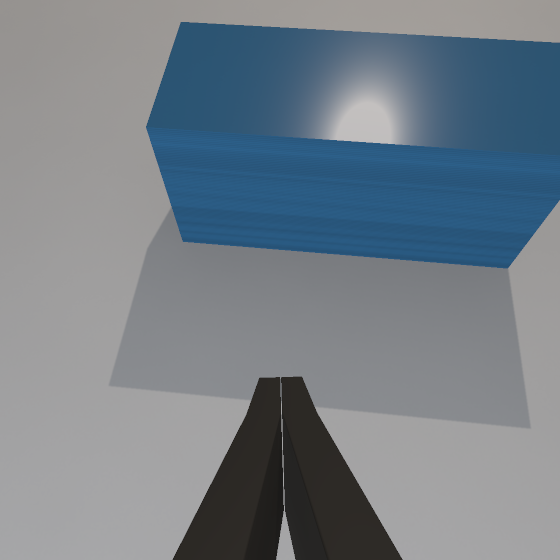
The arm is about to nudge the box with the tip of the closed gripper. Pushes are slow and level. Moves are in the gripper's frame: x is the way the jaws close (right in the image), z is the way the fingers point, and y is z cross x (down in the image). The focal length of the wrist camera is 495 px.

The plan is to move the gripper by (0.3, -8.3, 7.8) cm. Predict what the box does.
It slides, and turns clockwise by about 45° (seen from above).
